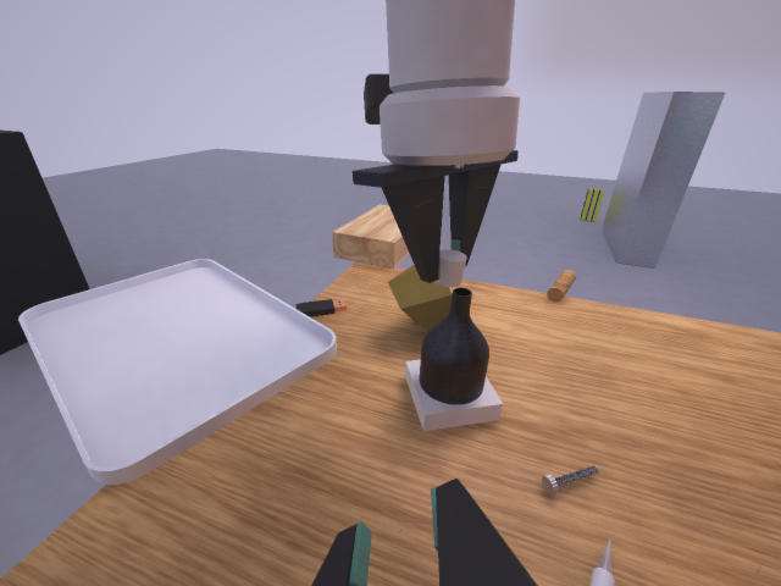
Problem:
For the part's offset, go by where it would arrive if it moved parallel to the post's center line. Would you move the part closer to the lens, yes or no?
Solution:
No
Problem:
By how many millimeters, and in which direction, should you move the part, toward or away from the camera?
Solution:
3 mm away from the camera
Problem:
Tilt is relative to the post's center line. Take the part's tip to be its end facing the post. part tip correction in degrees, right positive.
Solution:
4.0
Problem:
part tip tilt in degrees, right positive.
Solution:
-4.0
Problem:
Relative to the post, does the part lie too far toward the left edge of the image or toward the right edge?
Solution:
It lies too far toward the left edge.
